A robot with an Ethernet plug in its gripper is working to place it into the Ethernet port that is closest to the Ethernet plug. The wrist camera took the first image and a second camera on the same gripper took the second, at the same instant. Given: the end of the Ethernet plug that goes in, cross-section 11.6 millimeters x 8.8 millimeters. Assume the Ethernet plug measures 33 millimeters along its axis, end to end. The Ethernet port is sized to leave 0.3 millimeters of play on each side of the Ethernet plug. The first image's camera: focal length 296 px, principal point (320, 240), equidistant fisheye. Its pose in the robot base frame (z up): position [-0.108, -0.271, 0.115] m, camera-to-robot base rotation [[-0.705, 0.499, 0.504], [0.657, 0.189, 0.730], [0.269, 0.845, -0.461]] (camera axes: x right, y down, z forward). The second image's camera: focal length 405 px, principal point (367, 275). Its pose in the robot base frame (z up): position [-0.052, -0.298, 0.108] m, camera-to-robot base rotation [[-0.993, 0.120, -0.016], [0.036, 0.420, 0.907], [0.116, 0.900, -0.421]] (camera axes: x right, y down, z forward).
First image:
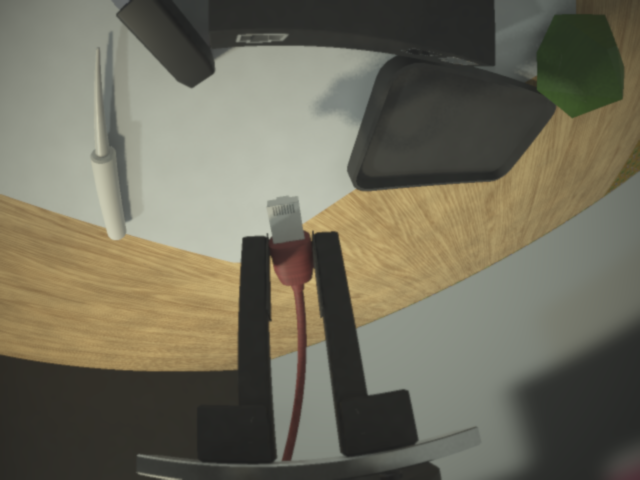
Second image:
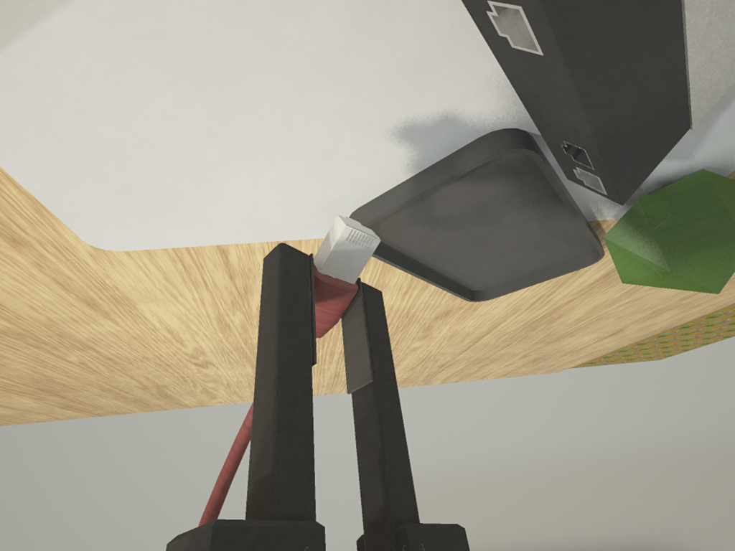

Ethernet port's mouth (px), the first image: (261, 37)
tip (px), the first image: (282, 200)
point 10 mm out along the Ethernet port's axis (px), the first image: (262, 69)
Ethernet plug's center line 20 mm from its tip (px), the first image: (291, 249)
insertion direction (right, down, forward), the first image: [-0.01, -0.89, -0.45]
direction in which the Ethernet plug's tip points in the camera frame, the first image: [-0.11, -0.88, -0.46]
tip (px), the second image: (359, 227)
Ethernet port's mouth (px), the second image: (516, 28)
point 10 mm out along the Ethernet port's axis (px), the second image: (485, 71)
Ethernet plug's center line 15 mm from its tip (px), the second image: (332, 273)
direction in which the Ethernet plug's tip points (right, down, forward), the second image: [0.50, -0.82, -0.28]
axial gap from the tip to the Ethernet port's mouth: 54.8 mm
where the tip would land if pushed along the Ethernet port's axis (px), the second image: (492, 41)
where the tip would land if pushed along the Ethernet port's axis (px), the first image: (277, 44)
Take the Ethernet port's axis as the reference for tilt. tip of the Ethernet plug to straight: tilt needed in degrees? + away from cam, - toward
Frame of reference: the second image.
+4°
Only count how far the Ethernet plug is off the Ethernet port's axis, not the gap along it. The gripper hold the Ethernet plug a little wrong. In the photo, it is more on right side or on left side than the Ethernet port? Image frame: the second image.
Left side
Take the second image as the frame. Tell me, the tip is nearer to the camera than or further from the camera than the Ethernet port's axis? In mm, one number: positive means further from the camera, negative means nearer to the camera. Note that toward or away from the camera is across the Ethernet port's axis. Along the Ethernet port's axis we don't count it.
12.1
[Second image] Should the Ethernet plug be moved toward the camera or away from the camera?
toward the camera
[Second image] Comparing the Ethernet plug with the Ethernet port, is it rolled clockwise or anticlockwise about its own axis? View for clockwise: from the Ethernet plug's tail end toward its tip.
anticlockwise
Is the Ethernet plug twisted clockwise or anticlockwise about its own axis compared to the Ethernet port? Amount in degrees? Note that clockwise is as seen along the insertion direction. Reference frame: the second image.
12 degrees anticlockwise
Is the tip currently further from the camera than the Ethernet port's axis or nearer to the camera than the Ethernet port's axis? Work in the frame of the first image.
further
